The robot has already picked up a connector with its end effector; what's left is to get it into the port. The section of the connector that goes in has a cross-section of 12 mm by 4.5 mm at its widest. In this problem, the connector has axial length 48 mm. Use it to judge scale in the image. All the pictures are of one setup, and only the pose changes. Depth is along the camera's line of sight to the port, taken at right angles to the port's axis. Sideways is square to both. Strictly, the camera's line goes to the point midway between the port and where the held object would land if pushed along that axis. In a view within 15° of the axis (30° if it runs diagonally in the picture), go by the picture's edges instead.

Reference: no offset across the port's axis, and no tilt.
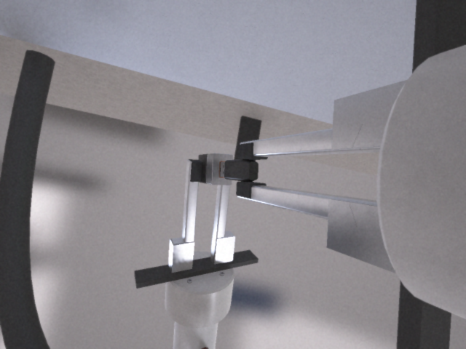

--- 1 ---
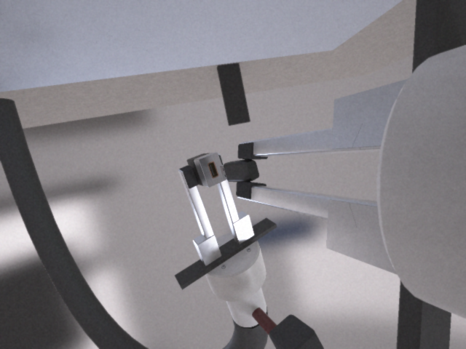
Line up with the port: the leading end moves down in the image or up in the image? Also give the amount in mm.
up, 1.3 mm

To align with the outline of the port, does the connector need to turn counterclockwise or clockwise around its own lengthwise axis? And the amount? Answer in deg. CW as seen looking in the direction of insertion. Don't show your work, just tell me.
counterclockwise, 5°

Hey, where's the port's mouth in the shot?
(213, 169)

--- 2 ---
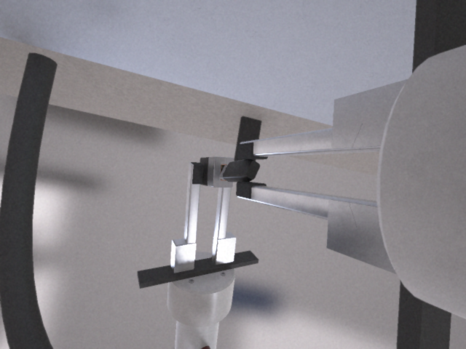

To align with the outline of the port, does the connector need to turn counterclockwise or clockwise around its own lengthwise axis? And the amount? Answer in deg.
counterclockwise, 27°

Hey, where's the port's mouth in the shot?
(224, 172)

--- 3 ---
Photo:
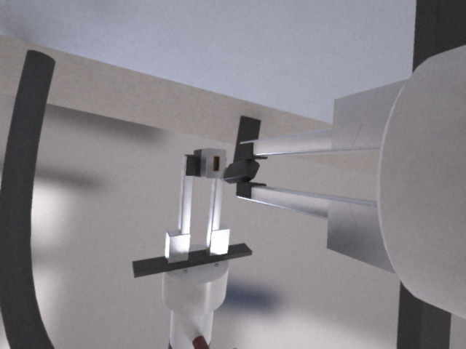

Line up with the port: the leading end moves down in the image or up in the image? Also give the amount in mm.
up, 9.4 mm

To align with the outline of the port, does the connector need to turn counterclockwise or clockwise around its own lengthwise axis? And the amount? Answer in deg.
counterclockwise, 28°

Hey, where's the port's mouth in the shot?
(216, 163)

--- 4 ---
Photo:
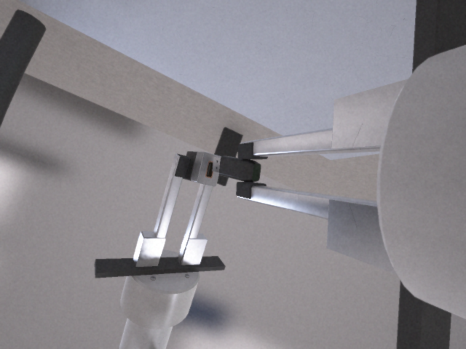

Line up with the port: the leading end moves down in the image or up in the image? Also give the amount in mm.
down, 5.1 mm

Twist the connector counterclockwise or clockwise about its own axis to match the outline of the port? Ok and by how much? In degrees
clockwise, 11°

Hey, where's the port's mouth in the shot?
(210, 169)

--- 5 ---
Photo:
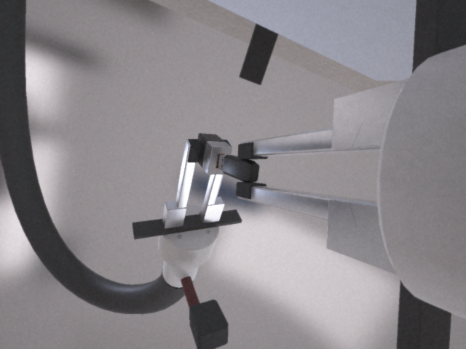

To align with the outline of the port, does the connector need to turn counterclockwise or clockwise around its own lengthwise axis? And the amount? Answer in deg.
counterclockwise, 2°

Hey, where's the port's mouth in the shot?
(220, 161)

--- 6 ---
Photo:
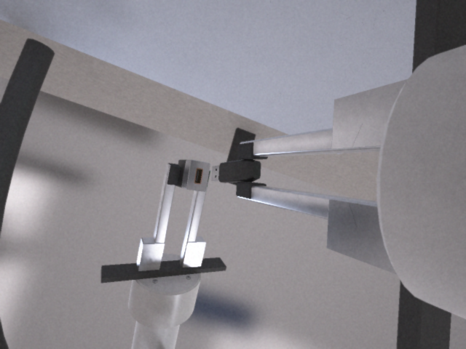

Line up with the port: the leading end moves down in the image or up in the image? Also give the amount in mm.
down, 3.6 mm

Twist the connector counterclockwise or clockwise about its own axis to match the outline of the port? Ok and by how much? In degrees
clockwise, 1°

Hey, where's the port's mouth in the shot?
(198, 176)

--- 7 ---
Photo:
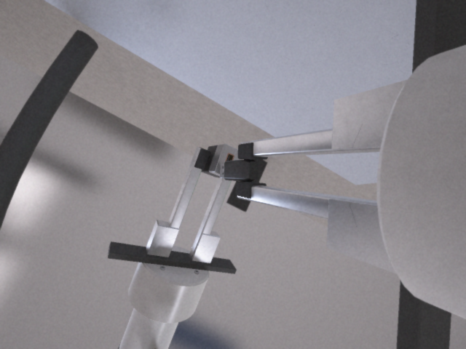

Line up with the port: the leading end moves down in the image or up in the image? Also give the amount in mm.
up, 7.7 mm

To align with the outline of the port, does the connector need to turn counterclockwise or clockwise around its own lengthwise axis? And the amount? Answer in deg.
clockwise, 18°

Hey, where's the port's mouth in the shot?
(228, 161)
